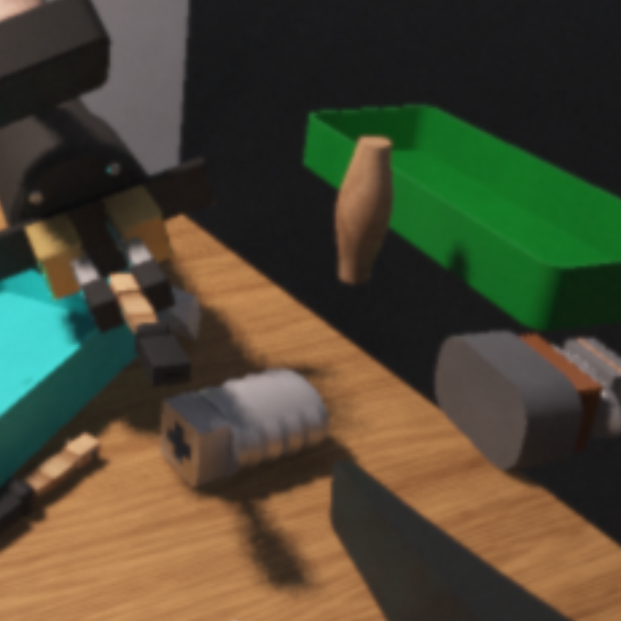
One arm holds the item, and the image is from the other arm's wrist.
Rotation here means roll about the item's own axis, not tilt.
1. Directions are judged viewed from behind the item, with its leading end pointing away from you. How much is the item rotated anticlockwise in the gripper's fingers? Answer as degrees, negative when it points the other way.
17

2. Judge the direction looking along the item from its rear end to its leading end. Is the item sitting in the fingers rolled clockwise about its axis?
no

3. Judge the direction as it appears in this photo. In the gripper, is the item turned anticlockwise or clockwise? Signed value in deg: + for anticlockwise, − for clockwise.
-17
